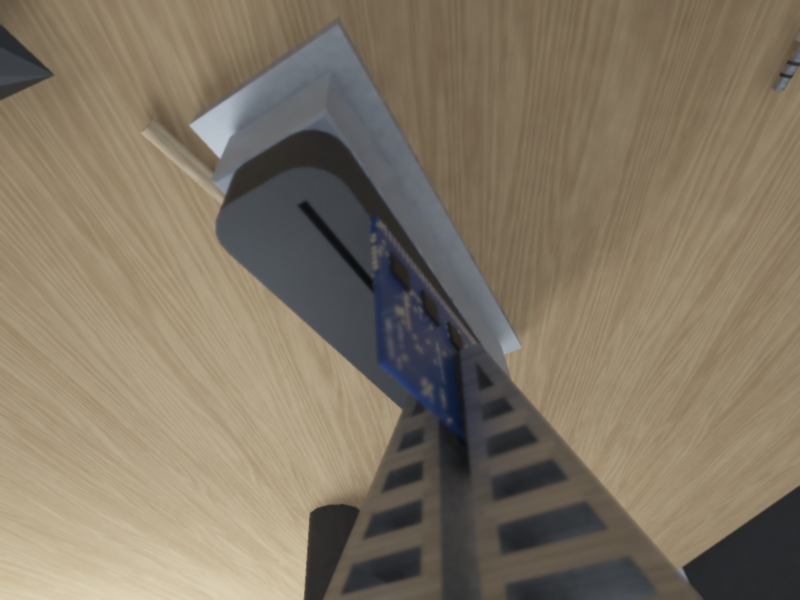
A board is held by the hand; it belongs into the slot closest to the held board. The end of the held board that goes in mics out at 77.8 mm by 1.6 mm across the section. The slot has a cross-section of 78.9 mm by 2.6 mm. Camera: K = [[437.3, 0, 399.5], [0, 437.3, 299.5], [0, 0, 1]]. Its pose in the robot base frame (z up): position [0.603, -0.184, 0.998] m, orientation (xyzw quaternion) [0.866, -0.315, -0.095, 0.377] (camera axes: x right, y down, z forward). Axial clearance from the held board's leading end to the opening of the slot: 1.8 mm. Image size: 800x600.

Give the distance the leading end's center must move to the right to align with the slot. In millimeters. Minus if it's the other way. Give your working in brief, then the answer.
Leading end at (448, 310), slot at (387, 304)
Gap along the axis ≈ 1.8 mm
Pushed straight in, it lands at (447, 305)
Its miss has a component of 58.9 px to the right
Scale that way ≈ 3.48 px/mm
Offset = 58.9 / 3.48 = 16.9 mm
Final answer: -16.9
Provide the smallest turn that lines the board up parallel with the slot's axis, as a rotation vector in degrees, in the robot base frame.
[1, -1, 0]
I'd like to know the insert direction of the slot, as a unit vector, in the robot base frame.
[0.00, 0.00, -1.00]
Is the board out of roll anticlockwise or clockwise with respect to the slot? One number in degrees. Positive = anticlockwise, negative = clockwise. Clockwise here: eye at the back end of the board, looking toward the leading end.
+3
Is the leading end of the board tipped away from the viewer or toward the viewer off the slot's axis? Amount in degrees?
1° away
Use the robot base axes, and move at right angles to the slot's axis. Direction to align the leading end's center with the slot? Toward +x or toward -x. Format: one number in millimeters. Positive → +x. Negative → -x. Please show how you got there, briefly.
Move to the right ≈ -16.9 mm, along [0.86, -0.52, 0.00]
Move away from the viewer ≈ -4.1 mm, along [-0.52, -0.86, 0.00]
x: -16.9 × 0.86 + -4.1 × -0.52 = -12.4 mm
Final answer: -12.4
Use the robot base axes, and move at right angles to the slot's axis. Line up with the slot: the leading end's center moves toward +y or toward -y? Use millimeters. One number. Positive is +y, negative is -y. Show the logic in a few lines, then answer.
Move to the right ≈ -16.9 mm, along [0.86, -0.52, 0.00]
Move away from the viewer ≈ -4.1 mm, along [-0.52, -0.86, 0.00]
y: -16.9 × -0.52 + -4.1 × -0.86 = 12.3 mm
Final answer: +12.3
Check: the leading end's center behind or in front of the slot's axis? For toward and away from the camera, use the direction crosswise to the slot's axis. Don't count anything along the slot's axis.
Behind
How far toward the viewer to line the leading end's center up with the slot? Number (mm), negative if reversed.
+4.1
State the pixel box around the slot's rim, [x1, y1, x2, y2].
[298, 202, 447, 371]
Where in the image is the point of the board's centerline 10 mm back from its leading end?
(454, 336)
